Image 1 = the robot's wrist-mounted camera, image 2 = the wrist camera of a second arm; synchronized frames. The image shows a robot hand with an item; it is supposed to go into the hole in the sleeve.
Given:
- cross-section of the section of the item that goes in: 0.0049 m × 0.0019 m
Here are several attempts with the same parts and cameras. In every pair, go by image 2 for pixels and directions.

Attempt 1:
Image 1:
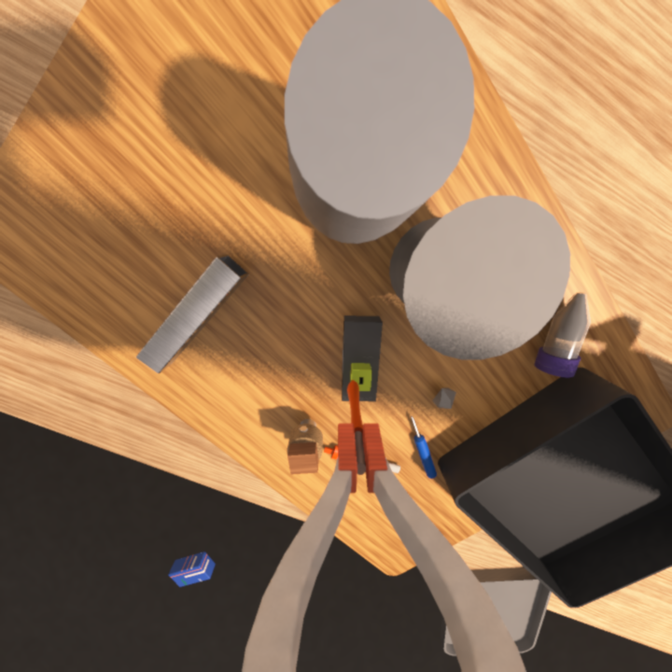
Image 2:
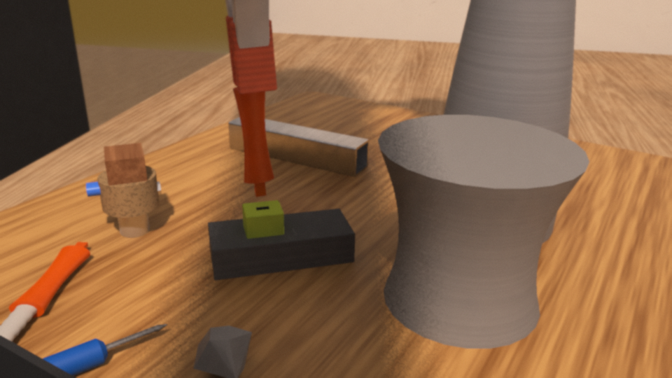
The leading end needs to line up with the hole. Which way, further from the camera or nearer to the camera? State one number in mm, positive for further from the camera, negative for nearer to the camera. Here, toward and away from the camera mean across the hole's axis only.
-6
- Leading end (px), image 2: (260, 195)
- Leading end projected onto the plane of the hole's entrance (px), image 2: (261, 202)
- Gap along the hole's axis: 3 mm

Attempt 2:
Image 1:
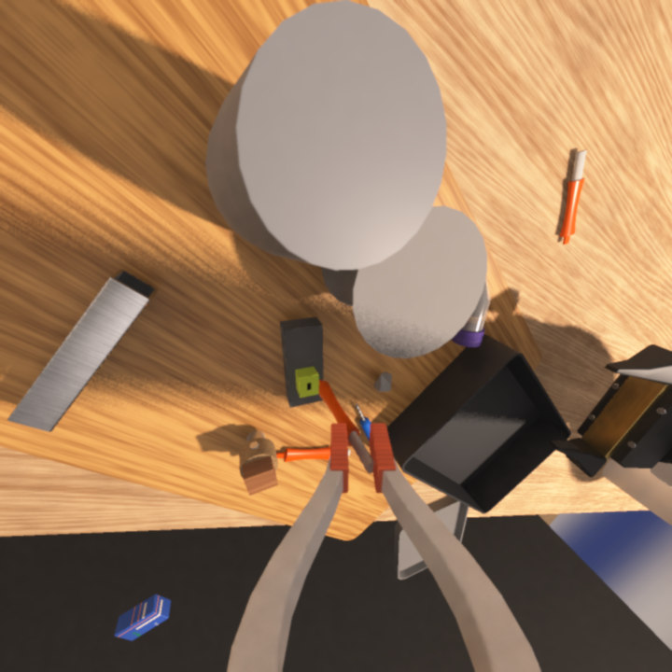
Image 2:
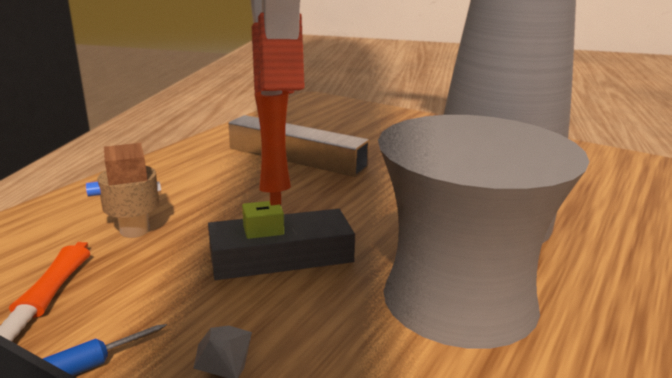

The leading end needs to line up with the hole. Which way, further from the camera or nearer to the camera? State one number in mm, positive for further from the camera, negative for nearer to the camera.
+6
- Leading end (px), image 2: (275, 204)
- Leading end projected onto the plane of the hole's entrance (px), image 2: (276, 213)
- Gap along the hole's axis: 5 mm
